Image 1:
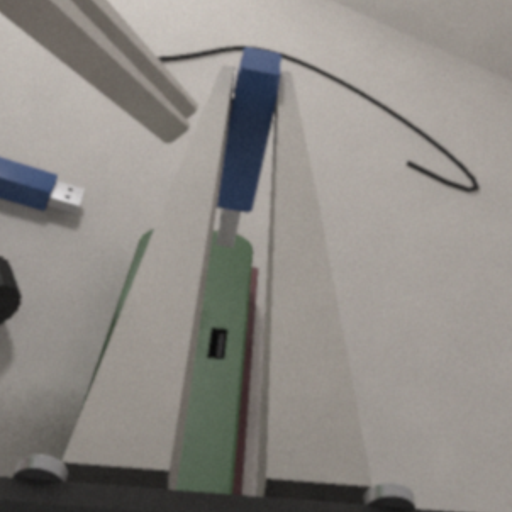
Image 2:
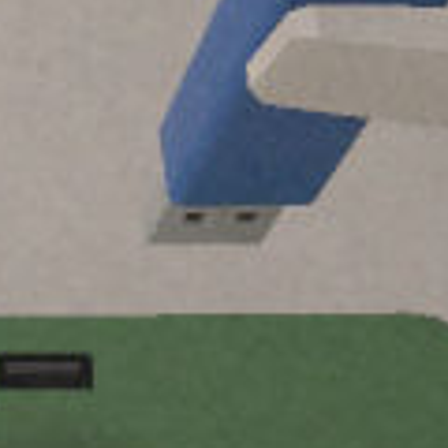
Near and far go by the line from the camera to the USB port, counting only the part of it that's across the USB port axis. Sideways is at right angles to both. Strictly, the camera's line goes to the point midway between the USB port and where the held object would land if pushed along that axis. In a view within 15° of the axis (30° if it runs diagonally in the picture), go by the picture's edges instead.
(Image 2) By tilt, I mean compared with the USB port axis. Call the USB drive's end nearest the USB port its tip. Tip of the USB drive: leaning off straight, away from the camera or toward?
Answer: Toward
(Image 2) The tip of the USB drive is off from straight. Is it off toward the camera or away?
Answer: toward
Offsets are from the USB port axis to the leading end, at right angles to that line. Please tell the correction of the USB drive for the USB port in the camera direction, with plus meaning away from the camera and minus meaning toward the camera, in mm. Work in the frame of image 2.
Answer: -4.4 mm
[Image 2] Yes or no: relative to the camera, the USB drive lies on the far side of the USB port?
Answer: Yes
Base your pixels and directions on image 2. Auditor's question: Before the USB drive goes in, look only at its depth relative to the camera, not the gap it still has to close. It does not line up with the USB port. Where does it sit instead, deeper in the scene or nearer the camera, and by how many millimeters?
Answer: Deeper in the scene, 4.4 mm
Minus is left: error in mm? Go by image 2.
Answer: 7.1 mm
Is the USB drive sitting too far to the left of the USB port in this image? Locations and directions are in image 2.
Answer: No
